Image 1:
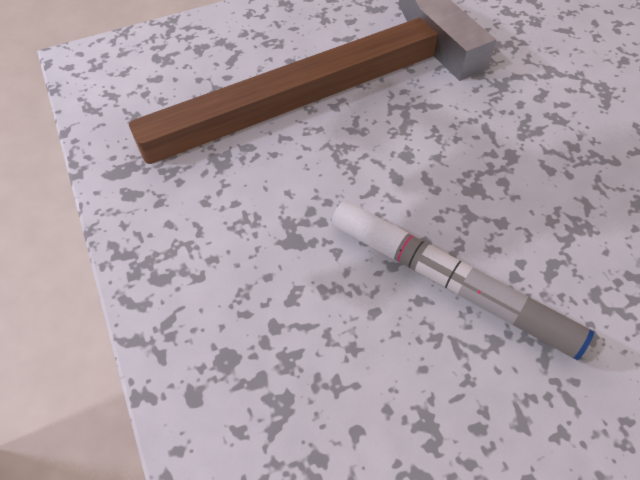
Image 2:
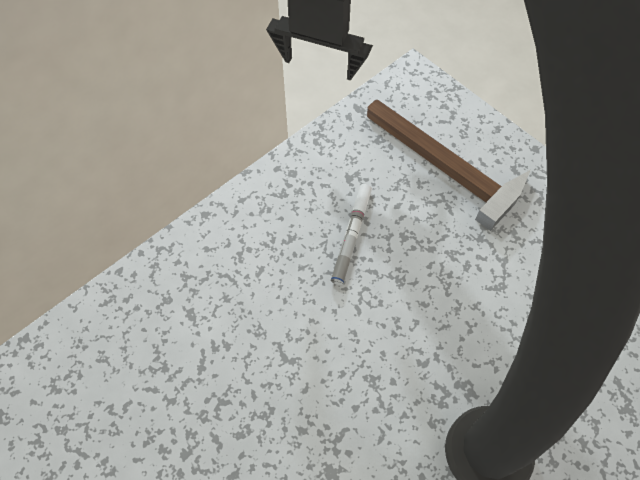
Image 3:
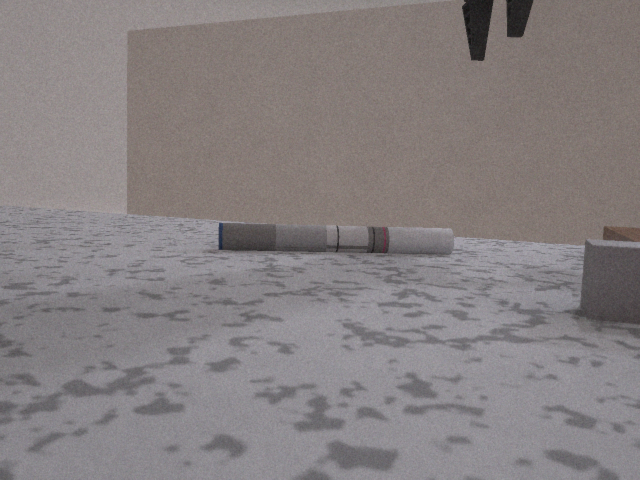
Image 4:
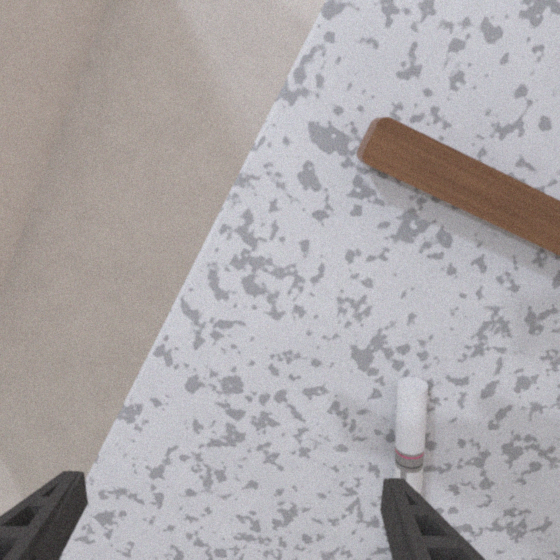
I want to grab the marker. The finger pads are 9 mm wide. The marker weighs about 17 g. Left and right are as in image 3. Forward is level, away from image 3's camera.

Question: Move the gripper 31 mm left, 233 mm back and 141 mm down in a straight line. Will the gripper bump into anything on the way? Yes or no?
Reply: Yes
